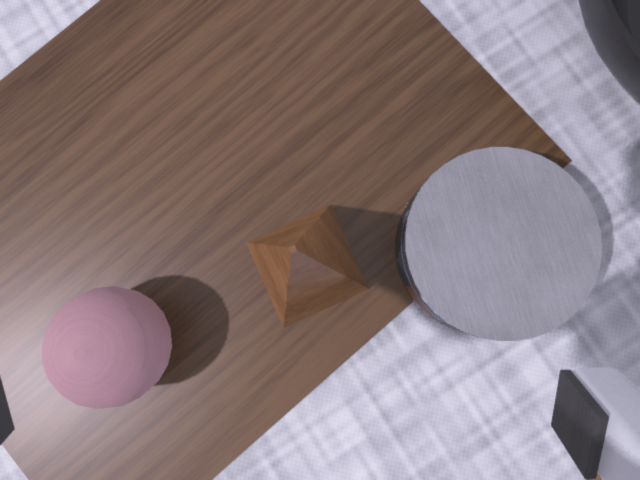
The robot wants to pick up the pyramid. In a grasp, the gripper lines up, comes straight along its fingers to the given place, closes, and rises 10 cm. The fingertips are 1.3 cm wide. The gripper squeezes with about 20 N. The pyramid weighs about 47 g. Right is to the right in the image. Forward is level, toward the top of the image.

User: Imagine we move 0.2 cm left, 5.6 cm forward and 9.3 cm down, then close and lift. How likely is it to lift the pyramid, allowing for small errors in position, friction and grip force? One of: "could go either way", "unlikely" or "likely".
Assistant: unlikely

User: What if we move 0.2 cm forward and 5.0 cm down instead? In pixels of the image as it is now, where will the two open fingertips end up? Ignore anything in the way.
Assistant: [118, 355] and [475, 352]

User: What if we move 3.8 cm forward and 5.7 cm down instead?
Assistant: [131, 239] and [466, 235]

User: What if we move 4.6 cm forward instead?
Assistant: [23, 173] and [542, 165]

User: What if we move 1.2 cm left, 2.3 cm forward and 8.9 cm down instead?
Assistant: [133, 288] and [412, 285]

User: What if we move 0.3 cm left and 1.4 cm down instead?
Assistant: [36, 387] and [513, 383]

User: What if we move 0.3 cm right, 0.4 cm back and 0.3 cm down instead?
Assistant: [29, 417] and [562, 413]
